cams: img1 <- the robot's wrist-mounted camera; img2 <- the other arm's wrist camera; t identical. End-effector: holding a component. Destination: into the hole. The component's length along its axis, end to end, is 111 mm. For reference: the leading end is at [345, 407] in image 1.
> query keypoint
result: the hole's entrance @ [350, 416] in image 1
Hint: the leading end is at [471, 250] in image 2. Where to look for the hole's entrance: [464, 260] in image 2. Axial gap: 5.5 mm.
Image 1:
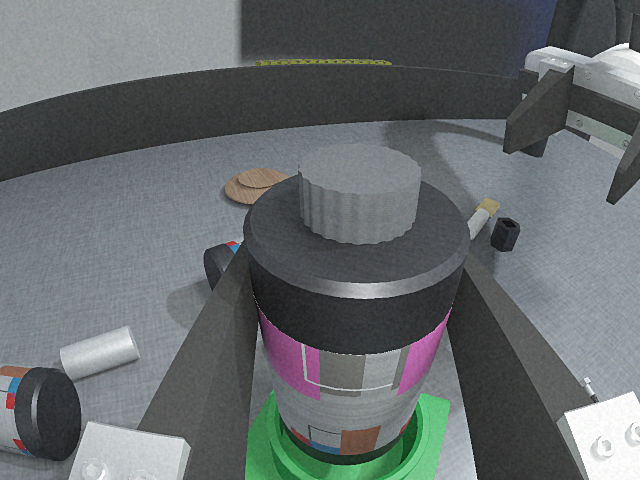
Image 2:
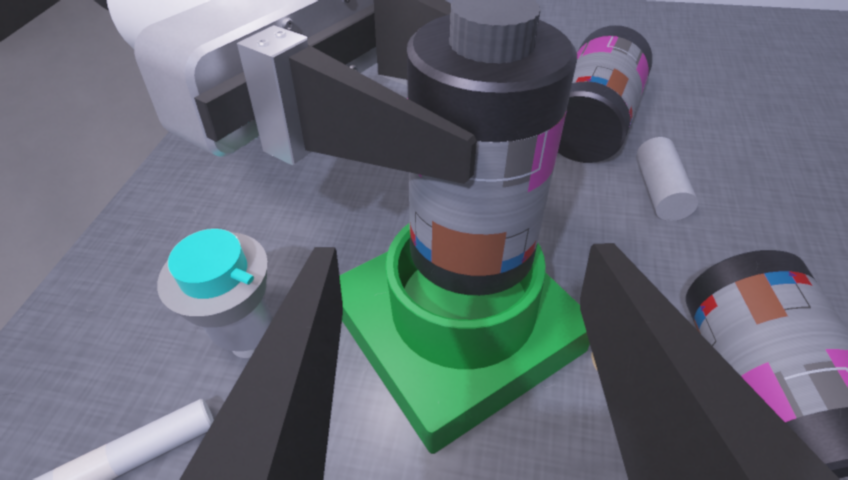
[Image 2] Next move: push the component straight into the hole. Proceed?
Not yet. Tilt the component's top 2° left and 3° towards the camera, pivoting on its leading end. Move the component 3.0 mm left. Then slide it straight in.
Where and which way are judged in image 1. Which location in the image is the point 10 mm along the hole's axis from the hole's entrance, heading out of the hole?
[352, 406]
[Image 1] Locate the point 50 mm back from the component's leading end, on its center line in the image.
[350, 337]
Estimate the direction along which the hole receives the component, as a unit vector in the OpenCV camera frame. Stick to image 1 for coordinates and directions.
[-0.06, 0.82, 0.58]
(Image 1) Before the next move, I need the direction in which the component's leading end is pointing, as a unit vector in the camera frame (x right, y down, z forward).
[0.01, 0.82, 0.57]
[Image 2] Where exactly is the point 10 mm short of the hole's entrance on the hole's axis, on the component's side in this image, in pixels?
[465, 246]
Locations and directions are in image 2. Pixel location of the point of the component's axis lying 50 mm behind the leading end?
[480, 162]
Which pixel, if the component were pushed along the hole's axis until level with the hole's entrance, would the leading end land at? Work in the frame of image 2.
[471, 258]
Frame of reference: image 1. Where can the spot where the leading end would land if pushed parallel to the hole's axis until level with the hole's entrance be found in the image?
[343, 412]
